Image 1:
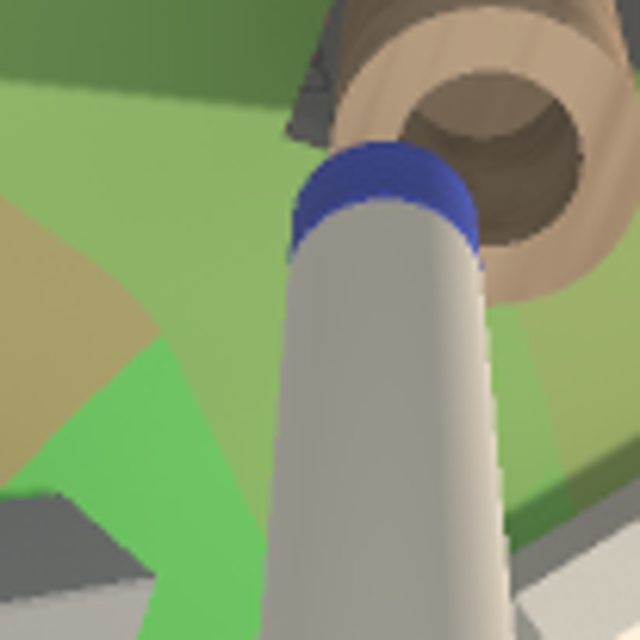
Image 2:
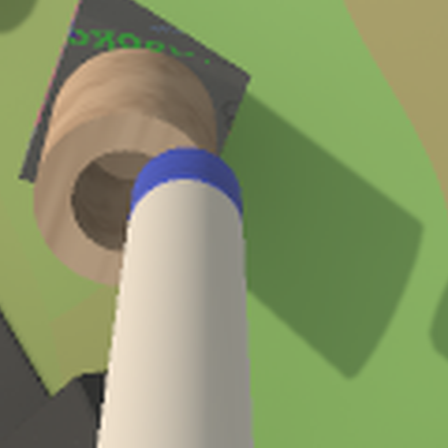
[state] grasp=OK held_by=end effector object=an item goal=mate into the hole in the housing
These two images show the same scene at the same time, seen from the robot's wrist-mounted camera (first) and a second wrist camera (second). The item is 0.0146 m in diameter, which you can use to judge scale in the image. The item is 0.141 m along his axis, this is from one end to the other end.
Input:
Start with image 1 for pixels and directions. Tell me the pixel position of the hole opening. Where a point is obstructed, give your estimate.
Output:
x=489, y=159

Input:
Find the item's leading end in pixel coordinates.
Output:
x=384, y=222

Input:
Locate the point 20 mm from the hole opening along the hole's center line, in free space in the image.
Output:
x=495, y=244

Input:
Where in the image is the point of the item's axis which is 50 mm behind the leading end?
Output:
x=385, y=508

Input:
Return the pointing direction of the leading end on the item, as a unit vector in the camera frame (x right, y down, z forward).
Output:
[-0.03, -0.40, 0.92]

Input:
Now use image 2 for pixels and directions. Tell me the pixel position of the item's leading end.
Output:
x=187, y=196

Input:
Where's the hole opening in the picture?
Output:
x=126, y=202

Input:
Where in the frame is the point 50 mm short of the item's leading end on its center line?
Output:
x=180, y=354

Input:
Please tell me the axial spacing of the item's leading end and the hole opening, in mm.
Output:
6.2 mm

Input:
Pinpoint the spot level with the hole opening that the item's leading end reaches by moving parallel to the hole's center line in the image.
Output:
x=187, y=180

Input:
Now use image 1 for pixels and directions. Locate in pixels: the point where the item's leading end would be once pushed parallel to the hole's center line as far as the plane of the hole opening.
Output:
x=385, y=196

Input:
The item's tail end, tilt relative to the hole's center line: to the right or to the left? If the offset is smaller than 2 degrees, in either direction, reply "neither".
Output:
neither

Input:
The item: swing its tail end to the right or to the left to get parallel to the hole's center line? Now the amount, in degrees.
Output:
left, 0.7 degrees

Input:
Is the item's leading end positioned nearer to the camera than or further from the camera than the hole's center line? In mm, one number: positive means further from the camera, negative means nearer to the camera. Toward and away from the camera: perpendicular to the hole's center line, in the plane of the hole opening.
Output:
3.0

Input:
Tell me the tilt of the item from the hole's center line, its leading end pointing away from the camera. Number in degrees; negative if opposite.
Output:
-1.5

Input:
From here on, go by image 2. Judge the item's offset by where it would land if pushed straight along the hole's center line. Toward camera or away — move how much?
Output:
3.6 mm away from the camera.

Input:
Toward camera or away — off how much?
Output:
3.6 mm toward the camera.
